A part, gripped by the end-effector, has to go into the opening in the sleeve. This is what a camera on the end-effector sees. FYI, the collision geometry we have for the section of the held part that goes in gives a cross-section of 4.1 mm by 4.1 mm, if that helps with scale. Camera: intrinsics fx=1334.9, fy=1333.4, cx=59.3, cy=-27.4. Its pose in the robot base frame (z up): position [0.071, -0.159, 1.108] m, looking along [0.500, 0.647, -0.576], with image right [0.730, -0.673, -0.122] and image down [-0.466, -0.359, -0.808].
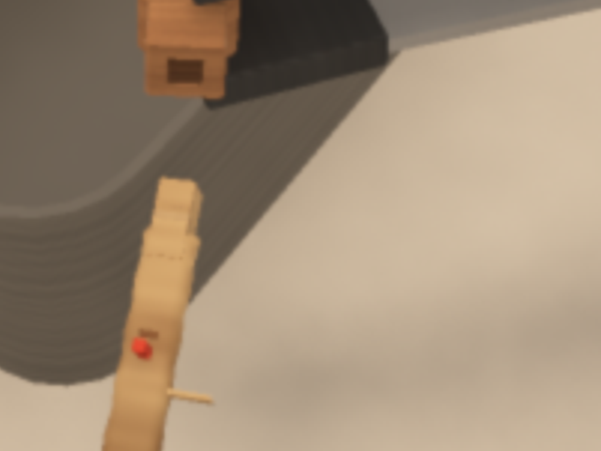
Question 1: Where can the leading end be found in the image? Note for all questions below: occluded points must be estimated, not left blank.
(181,186)

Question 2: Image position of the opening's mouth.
(185,72)

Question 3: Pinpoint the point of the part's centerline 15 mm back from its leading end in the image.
(157,314)

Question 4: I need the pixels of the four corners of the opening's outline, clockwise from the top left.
(167,59), (203,60), (202,85), (166,83)

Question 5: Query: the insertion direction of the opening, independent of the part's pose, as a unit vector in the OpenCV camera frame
[0.10, -0.68, 0.73]

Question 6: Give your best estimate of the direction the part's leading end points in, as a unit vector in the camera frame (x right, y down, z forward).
[0.22, -0.87, 0.45]

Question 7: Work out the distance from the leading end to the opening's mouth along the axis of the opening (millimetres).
16.0

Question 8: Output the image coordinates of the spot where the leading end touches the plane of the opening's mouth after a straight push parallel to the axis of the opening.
(186,83)

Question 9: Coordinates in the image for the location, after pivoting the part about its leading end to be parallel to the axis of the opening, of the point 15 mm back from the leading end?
(176,297)

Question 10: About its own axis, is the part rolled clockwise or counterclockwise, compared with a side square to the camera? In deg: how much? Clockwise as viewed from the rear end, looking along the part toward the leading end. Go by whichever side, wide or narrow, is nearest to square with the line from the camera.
Hard to tell from this view: somewhere between 1° counterclockwise and 32° counterclockwise. I'd look again from closer, or from another side.

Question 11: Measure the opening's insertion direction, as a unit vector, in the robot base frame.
[0.76, 0.64, 0.12]

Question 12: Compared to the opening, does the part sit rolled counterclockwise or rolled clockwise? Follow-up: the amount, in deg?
Can't tell exactly from this view: somewhere between 4° clockwise and 28° counterclockwise. I'd look again from closer, or from another side.

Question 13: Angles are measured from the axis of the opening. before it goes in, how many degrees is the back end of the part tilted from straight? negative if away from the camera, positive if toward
-19°

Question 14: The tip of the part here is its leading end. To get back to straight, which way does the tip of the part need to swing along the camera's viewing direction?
Away from the camera

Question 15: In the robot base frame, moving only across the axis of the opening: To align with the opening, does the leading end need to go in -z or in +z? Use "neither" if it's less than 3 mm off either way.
neither

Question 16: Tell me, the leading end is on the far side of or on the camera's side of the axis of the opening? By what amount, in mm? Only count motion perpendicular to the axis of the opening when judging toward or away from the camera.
2.0 mm to the far side

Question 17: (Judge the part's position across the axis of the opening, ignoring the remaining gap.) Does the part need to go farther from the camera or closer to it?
Closer to the camera, by 2.0 mm.
